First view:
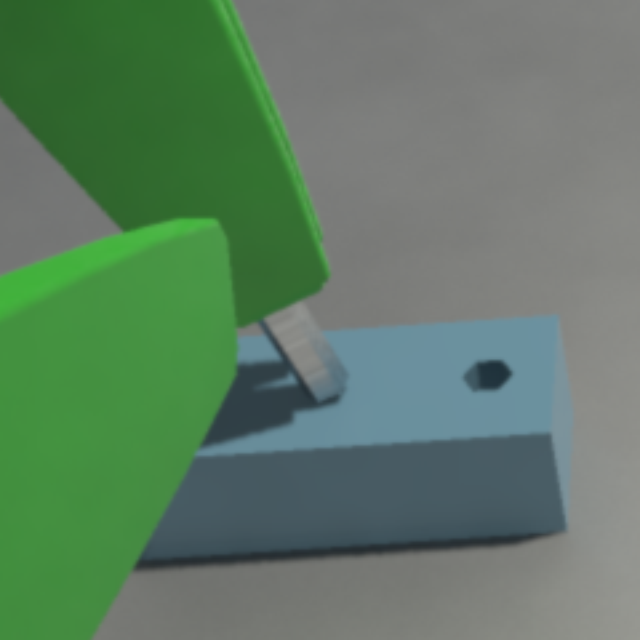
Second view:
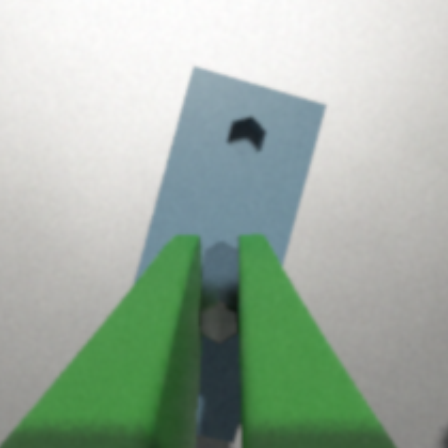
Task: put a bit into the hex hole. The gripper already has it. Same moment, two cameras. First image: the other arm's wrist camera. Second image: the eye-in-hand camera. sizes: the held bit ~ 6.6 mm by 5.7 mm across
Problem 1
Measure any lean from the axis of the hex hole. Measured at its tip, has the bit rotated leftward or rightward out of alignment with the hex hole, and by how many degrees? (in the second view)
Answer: Rightward, 5°
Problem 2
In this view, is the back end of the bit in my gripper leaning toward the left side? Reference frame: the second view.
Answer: Yes
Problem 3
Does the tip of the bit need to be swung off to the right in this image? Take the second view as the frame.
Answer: No.
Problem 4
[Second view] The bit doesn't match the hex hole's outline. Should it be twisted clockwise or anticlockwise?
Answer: clockwise
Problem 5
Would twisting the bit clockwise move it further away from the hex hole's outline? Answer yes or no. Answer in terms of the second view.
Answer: No
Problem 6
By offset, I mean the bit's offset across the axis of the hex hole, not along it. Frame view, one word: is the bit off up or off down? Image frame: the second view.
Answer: down
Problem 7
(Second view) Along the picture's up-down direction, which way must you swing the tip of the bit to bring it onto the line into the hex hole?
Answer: Downward
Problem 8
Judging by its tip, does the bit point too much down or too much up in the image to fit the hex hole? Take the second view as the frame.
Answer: up
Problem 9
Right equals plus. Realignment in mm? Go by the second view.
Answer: 4.6 mm
